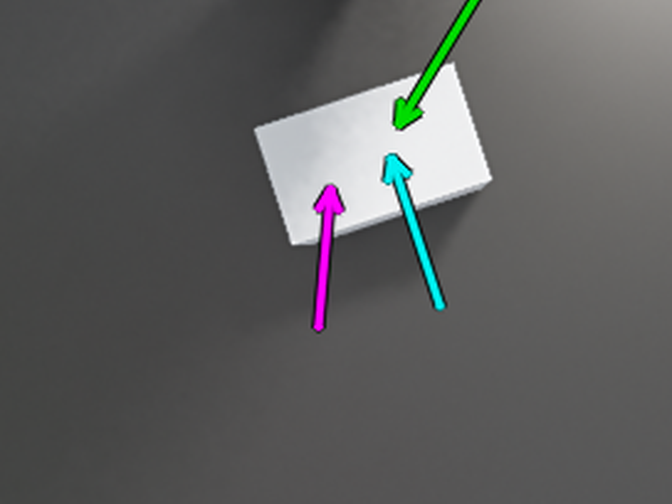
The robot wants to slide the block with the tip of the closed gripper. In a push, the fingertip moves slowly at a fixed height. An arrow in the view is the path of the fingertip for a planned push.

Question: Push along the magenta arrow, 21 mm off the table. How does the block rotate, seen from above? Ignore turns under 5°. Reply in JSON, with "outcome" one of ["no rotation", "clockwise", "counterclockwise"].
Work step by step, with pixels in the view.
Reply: The push goes from (318, 327) to (330, 189).
In the view, it goes mostly up.
The center of mass is at (376, 160).
The push's line passes left of the center of mass.
Pushing up, left of the center of mass, turns it clockwise.
Answer: {"outcome": "clockwise"}
